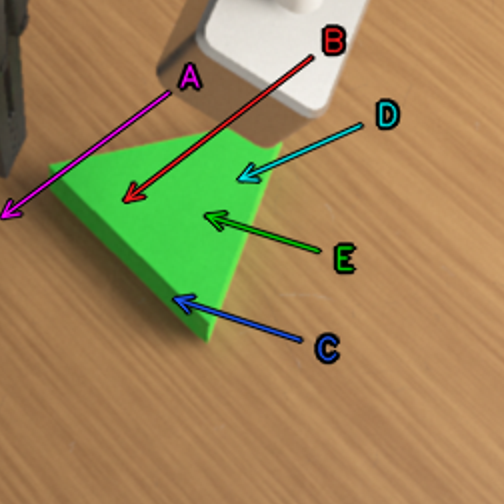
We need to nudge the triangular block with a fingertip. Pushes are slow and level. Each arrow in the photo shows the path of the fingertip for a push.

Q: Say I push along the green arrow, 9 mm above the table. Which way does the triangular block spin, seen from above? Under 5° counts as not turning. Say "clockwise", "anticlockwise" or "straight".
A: straight
